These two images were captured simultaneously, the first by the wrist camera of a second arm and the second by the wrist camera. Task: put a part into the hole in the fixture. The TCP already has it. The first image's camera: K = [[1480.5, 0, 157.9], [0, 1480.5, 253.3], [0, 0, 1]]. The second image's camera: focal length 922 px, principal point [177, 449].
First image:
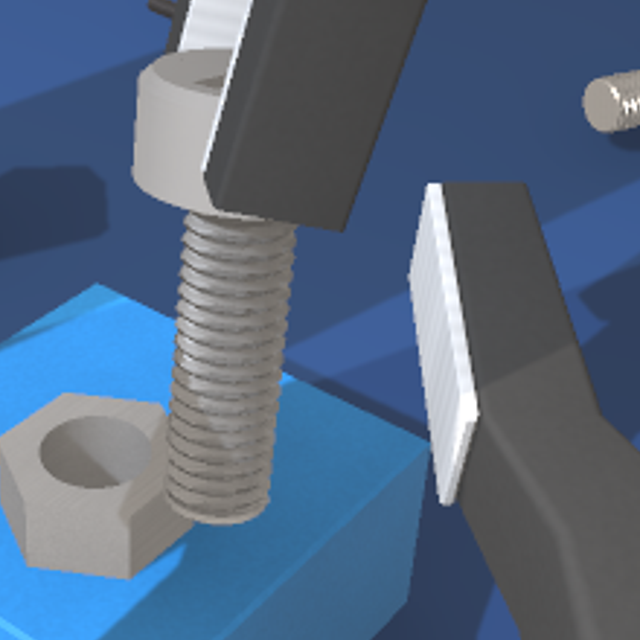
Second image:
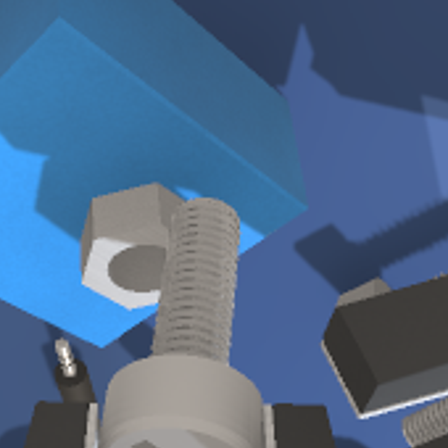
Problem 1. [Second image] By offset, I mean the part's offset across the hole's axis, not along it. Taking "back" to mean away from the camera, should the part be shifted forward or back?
back
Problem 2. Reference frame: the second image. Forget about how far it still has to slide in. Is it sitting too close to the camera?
Yes
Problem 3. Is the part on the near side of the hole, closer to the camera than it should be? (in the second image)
Yes
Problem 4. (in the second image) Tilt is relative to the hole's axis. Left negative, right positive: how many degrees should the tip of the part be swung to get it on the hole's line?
-10°
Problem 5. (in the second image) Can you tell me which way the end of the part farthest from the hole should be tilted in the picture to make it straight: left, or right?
Right
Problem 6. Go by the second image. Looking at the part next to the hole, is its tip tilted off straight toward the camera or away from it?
Its tip is tilted off away from the camera.
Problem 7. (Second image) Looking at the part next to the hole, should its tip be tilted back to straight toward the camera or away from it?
Its tip should be tilted back toward the camera.
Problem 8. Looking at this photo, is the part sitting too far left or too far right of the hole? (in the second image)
It's sitting too far right.
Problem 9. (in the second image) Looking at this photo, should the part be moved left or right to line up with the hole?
It should be moved left.
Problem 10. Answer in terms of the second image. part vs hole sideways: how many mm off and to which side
11.4 mm, right
